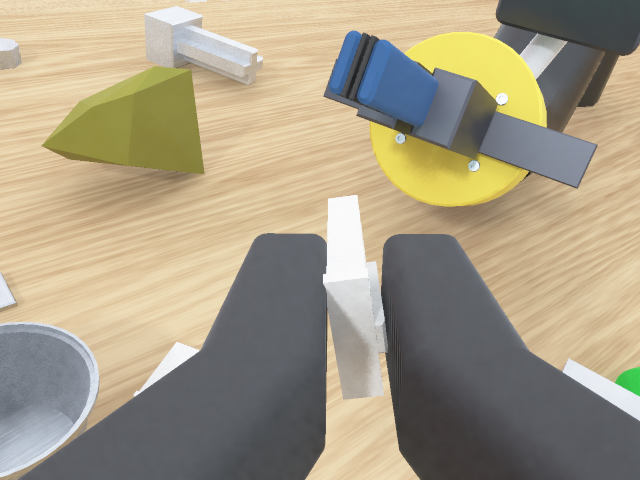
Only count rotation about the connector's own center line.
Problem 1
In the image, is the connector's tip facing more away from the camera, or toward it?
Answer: Away

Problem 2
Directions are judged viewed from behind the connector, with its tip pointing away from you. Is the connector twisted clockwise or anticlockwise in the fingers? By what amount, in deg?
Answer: 9 degrees anticlockwise

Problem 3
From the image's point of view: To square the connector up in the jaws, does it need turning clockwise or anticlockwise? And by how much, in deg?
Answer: 9 degrees clockwise

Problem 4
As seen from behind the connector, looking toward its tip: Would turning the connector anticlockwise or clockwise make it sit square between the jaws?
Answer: Clockwise
